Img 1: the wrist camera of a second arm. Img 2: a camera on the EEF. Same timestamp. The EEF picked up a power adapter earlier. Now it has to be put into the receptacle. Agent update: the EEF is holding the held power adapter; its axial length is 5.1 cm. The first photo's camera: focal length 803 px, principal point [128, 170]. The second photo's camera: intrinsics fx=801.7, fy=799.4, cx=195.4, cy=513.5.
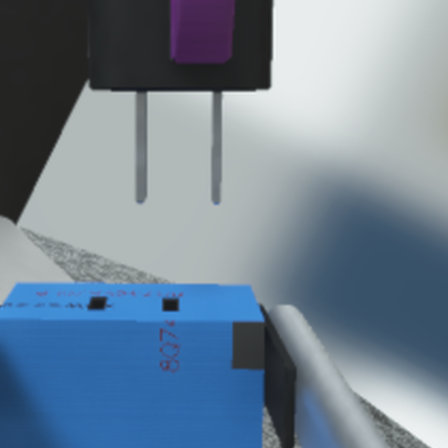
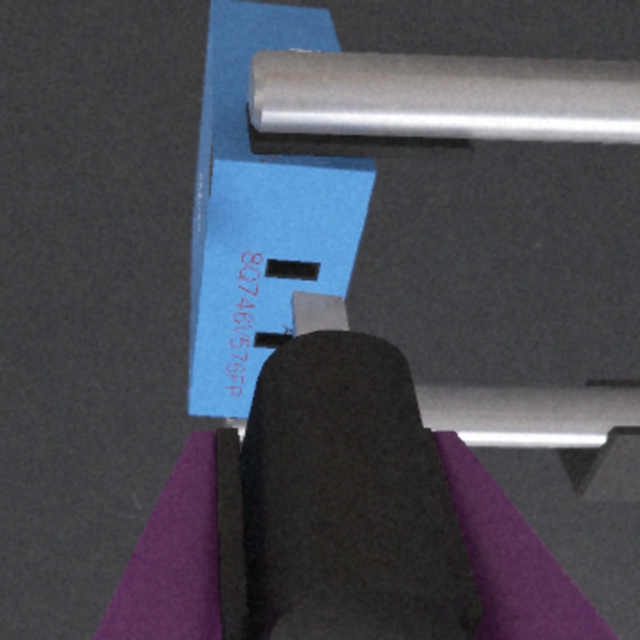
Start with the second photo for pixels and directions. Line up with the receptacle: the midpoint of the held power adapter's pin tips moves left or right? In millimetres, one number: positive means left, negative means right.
2.2
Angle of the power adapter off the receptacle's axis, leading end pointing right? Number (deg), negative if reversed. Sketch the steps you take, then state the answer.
Leading end at [305, 338]
30 mm back along its center line: [322, 511]
If it were straight, that would be at [328, 512]
The difference has a component of 5.9 px left
At about 9.67 px/mm, that's 5.9 / 9.67 = 0.6 mm
Its rear end leans asin(0.6 / 30) = 1° that way, so its leading end points right
So: 1
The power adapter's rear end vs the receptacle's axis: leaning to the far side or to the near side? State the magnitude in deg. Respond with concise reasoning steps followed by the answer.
Leading end at [305, 338]
30 mm back along its center line: [322, 511]
If it were straight, that would be at [328, 512]
The difference has a component of 1.1 px to the near side
At about 6.23 px/mm, that's 1.1 / 6.23 = 0.2 mm
Its rear end leans asin(0.2 / 30) = 0° that way
So: 0 deg
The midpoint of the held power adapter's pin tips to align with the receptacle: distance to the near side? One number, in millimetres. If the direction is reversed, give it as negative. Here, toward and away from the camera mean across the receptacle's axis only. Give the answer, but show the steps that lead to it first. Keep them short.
The second photo: leading end at [305, 338], receptacle at [285, 306]
The first photo: leading end at [178, 201], receptacle at [134, 303]
Let g be the gap along the axis, d the offset away from the second photo's camera, and s the offset to the right in the second photo
s ≈ 2.2 mm
In the second photo it looks 4.3 mm out along the axis: 0.57 g + 0.82 d - 0.01 s = 4.3
In the first photo it looks 17.3 mm out along the axis: 0.96 g - 0.07 d - 0.29 s = 17.3
Solving: g = 18.1 mm, d = -7.3 mm
So: -7.3
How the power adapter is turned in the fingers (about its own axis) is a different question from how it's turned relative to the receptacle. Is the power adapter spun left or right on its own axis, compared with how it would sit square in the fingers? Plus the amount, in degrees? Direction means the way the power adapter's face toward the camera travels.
7 deg right
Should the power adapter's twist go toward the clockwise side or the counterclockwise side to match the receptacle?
counterclockwise
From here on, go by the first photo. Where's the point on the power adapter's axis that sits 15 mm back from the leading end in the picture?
[179, 113]
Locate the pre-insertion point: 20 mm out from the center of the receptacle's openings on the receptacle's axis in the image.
[133, 190]
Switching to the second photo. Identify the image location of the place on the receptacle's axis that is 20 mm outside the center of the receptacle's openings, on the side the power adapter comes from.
[294, 392]
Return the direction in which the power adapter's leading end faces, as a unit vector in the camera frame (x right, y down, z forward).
[0.03, -0.75, 0.66]
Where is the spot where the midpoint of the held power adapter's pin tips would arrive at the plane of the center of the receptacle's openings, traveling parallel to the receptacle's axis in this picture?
[295, 262]
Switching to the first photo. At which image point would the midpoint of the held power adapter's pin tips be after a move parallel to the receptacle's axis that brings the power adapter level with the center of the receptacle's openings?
[177, 304]
